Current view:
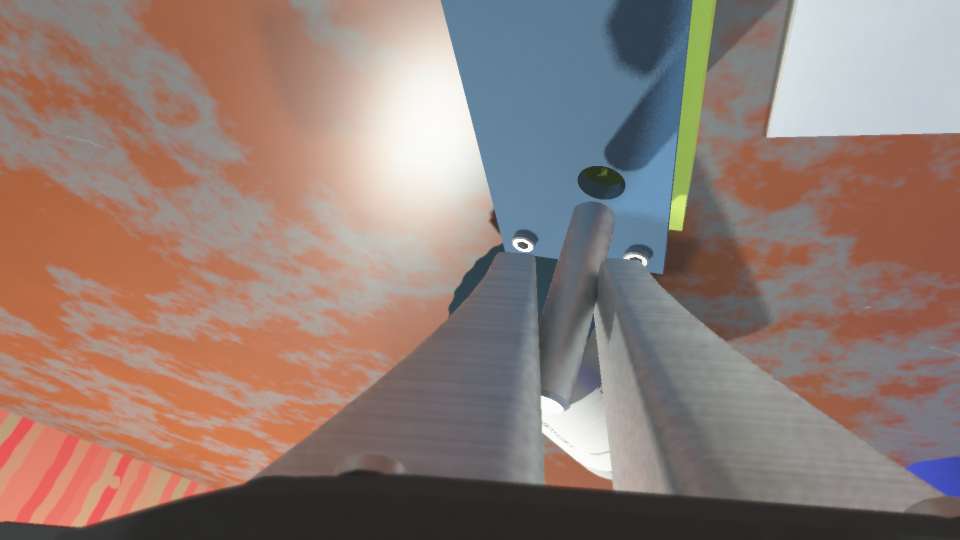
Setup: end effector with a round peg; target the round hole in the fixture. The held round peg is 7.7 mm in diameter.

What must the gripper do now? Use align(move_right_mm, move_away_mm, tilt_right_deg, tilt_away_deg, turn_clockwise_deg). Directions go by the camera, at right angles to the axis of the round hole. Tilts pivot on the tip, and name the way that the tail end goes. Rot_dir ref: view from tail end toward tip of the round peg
align(-0.4, 0.0, 0, 0, 0)
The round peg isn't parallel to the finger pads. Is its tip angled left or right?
Right
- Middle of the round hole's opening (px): [601, 183]
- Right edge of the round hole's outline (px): [625, 189]
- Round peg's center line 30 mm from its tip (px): [554, 362]
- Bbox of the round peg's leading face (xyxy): [577, 201, 612, 224]
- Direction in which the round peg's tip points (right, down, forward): [0.31, -0.80, 0.51]
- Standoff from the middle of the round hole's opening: 7 mm
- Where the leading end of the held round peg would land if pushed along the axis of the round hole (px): [603, 183]
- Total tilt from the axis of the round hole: 0°
